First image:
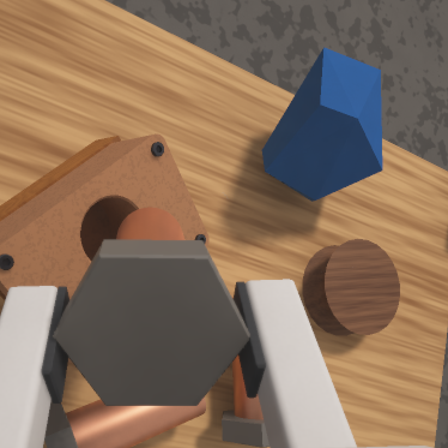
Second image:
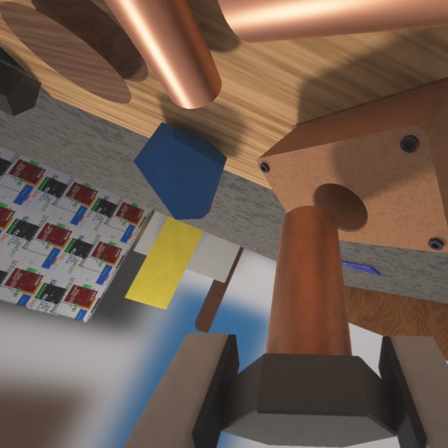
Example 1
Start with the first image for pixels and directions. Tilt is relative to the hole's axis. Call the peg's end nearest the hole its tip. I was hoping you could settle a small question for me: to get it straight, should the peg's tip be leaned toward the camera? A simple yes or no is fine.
Yes
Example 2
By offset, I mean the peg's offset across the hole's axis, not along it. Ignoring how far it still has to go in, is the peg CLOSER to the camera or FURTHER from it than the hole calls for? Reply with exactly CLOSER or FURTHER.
FURTHER
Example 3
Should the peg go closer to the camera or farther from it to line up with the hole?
Closer
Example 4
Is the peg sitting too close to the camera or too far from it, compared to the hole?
Too far
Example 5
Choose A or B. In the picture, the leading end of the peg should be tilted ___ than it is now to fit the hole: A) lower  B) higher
A
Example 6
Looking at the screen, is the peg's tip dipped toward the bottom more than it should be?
No
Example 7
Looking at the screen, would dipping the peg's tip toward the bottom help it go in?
Yes
